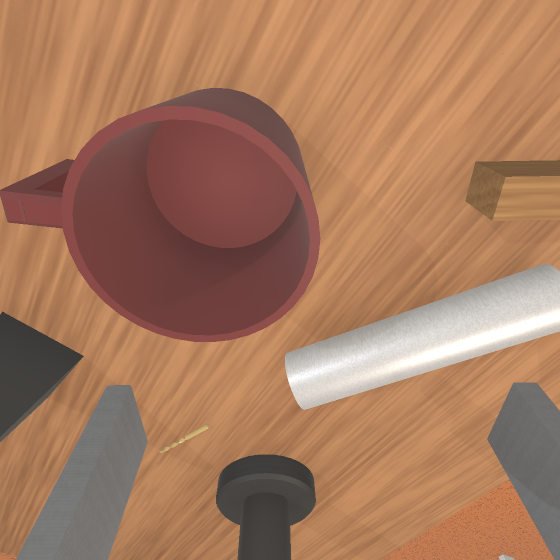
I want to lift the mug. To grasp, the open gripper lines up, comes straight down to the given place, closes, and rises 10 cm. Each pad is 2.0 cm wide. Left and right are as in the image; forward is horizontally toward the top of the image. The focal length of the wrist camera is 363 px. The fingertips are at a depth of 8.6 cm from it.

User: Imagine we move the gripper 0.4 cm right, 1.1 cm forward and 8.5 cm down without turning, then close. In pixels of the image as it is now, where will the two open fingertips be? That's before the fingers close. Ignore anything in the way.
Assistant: (211, 225) and (409, 225)

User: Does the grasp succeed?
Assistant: Yes.
